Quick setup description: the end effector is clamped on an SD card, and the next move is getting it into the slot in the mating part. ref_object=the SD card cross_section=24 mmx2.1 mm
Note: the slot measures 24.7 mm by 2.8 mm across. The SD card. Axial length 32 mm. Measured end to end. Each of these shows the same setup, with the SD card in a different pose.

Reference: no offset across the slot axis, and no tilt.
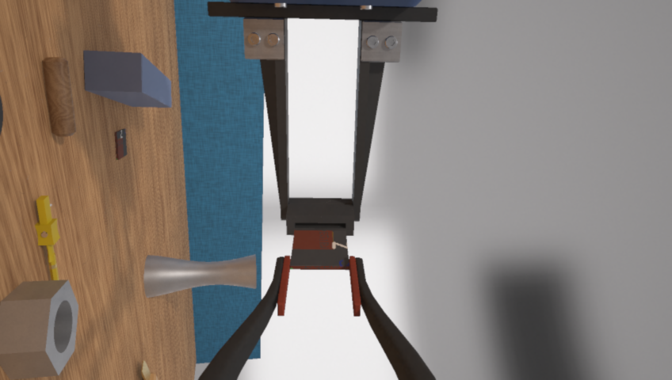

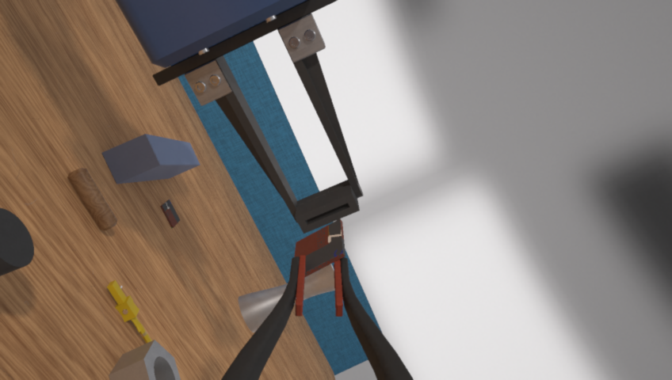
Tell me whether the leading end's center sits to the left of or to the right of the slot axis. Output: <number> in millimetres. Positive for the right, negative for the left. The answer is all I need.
-4.1

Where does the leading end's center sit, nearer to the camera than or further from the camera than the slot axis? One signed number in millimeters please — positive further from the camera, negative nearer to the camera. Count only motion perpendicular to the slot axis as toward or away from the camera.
-3.8

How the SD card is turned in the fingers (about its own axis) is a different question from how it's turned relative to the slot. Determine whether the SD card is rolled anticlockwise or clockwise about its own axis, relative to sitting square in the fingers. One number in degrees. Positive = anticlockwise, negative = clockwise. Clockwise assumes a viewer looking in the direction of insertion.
32

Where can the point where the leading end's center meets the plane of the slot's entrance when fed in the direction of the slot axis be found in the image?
(319, 207)

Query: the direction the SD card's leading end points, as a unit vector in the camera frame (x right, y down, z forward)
[-0.03, -0.37, 0.93]

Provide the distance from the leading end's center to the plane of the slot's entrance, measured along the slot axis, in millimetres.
28.6

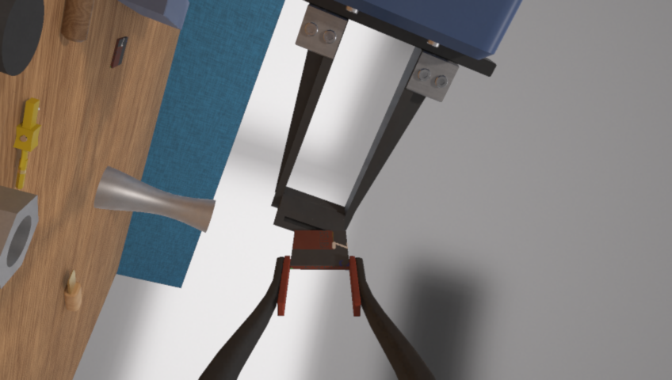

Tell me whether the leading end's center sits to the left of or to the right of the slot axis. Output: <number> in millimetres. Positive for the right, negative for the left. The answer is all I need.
5.8

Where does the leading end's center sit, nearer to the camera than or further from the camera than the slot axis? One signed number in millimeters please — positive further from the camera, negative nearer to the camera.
-1.4

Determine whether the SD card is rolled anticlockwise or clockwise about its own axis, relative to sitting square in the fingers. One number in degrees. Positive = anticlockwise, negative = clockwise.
0

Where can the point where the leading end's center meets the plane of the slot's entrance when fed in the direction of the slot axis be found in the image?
(320, 225)

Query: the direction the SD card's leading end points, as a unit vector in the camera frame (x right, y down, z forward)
[-0.02, -0.36, 0.93]

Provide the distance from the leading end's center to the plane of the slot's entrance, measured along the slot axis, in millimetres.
5.9
